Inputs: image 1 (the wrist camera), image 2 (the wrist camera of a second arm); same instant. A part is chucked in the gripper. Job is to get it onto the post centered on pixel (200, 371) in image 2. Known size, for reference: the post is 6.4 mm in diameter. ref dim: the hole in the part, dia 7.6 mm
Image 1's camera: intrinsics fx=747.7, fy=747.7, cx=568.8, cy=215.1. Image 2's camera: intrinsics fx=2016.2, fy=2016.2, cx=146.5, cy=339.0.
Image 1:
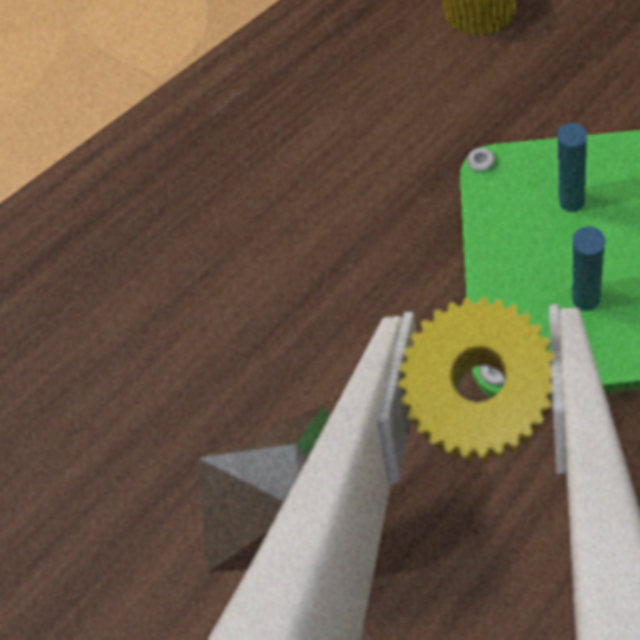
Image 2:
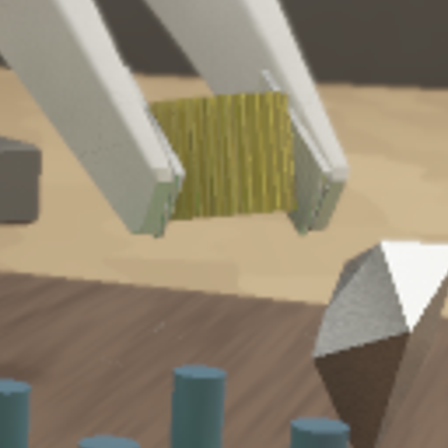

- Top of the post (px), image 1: [588, 240]
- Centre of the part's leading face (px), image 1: [482, 390]
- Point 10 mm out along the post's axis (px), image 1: [590, 212]
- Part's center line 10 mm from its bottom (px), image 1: [480, 380]
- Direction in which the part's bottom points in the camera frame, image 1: [-0.07, 0.36, 0.93]
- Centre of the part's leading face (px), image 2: [220, 217]
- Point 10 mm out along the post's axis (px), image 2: [205, 290]
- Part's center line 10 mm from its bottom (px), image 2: [214, 144]
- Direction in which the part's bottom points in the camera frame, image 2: [0.09, 0.99, 0.06]
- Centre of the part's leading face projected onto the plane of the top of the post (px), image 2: [215, 310]
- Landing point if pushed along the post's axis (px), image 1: [490, 416]
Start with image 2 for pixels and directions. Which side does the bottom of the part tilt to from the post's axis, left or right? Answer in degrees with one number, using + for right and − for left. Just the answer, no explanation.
8
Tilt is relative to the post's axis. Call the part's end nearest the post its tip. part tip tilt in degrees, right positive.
8
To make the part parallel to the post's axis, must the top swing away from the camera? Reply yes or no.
No
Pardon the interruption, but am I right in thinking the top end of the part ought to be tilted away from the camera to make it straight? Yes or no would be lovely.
No
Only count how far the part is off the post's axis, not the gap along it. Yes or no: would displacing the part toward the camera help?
Yes
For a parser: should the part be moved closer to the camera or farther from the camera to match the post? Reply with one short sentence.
It should be moved closer to the camera.
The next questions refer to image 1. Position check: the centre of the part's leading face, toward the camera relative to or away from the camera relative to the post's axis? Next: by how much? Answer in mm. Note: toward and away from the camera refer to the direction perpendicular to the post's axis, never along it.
33.1 mm toward
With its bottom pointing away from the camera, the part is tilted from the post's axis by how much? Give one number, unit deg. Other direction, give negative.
12
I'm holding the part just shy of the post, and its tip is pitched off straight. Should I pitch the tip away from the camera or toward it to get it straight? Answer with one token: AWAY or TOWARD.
TOWARD
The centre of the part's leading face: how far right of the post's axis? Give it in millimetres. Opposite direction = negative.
-20.2
